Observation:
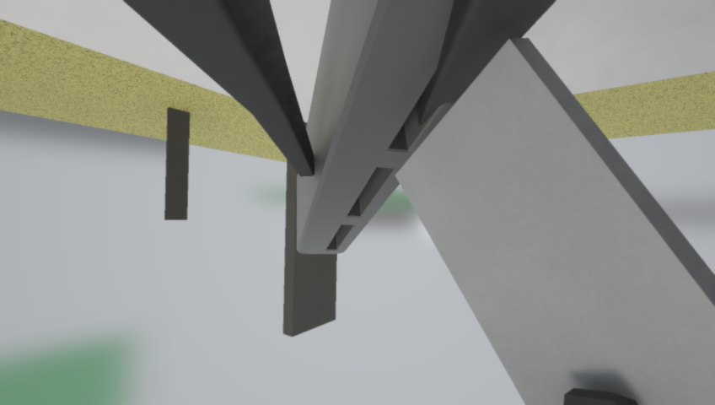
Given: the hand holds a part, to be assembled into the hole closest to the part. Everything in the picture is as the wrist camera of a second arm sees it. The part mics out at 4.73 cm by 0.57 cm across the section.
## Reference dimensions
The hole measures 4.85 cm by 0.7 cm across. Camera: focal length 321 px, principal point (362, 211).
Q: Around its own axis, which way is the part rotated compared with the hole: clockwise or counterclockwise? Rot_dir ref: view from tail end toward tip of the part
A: clockwise

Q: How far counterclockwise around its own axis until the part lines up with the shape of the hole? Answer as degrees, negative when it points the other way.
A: 4.8

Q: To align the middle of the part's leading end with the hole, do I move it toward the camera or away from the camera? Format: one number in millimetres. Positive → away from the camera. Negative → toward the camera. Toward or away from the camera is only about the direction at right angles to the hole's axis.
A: 5

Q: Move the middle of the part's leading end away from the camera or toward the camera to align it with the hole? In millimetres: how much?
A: away, 5 mm

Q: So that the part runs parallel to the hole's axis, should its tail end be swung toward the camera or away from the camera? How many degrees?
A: toward, 13.7°

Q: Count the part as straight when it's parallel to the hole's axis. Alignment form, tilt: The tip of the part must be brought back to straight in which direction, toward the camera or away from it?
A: The tip must be brought back 13.7° away from the camera.

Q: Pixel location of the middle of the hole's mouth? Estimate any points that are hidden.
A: (431, 101)

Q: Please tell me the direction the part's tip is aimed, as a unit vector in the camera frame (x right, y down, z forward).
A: [-0.45, -0.86, 0.24]

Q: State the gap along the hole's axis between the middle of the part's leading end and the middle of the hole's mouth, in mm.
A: 11 mm

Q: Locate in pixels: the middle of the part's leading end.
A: (445, 122)

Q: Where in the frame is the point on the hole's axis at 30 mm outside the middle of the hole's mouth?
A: (451, 202)

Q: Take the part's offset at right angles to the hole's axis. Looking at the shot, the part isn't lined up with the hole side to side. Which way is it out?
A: Right

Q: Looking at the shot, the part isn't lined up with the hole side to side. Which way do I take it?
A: Left

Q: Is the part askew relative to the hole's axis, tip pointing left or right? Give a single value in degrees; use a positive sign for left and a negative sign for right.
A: 19.0

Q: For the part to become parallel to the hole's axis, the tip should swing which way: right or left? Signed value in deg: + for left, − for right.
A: -19.0

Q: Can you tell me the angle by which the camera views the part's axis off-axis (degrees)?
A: 70.1°
